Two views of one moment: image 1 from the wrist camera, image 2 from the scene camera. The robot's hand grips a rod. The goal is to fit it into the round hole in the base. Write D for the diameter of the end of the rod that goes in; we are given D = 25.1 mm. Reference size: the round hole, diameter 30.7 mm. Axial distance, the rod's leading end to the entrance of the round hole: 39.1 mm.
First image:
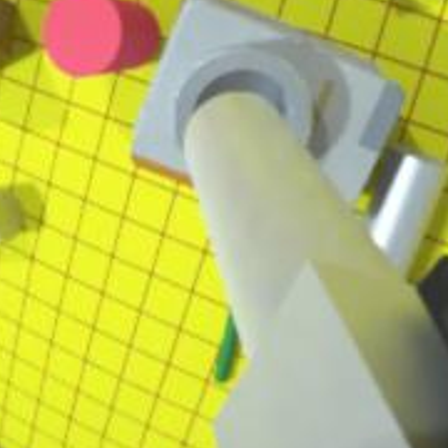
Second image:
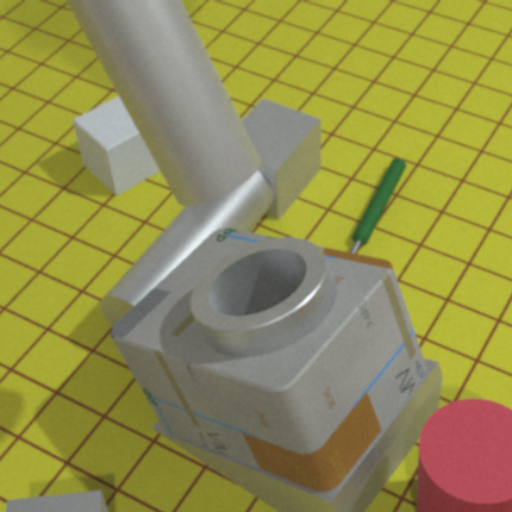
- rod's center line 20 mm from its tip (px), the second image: (184, 115)

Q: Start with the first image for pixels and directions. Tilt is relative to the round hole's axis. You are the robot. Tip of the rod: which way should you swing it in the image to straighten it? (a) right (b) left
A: a
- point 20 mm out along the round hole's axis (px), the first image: (247, 137)
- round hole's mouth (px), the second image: (257, 281)
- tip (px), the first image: (235, 141)
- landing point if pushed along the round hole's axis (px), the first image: (228, 105)
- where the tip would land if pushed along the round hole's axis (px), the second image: (266, 289)
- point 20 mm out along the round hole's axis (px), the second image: (233, 227)
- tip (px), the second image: (218, 180)

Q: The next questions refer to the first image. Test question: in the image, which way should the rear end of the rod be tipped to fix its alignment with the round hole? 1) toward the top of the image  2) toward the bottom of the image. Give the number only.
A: 1
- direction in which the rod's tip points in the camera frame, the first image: [-0.13, -0.33, 0.93]

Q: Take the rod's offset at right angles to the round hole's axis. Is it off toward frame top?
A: Yes

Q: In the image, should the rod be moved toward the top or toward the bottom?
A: Bottom
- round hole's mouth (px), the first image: (243, 119)
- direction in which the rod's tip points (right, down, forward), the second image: [0.40, 0.80, 0.44]

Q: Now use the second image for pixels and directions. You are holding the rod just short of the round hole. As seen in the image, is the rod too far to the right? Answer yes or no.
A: Yes

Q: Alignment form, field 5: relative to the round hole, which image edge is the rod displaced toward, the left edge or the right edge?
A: Right edge
